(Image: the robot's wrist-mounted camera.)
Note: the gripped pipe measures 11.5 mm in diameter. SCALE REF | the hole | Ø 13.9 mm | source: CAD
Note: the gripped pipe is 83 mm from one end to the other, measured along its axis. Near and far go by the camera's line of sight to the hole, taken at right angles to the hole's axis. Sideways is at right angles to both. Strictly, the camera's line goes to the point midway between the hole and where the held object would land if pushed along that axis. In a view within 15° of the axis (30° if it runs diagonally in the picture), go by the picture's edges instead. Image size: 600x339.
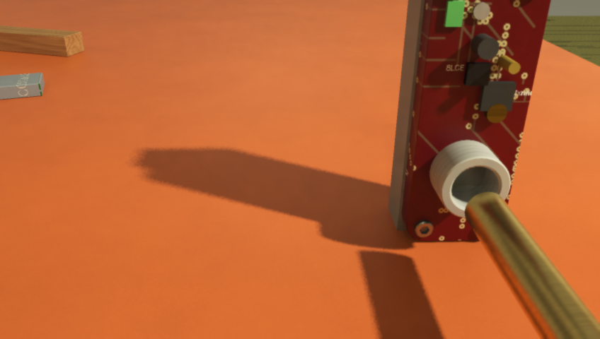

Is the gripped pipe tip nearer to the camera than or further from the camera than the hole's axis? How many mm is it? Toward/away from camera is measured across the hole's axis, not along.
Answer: 3 mm further

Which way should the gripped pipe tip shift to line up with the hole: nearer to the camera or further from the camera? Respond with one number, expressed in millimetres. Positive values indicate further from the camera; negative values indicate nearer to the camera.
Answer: -3

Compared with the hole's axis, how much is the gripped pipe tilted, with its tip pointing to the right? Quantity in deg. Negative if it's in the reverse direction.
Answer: 0.0
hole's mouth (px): (475, 188)
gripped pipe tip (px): (484, 209)
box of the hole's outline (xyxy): [452, 167, 499, 209]
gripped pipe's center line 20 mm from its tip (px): (513, 250)
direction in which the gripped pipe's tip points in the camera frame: [-0.04, -0.44, 0.90]
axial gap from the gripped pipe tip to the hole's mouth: 6 mm
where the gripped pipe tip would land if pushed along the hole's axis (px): (477, 198)
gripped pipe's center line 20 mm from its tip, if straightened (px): (513, 250)
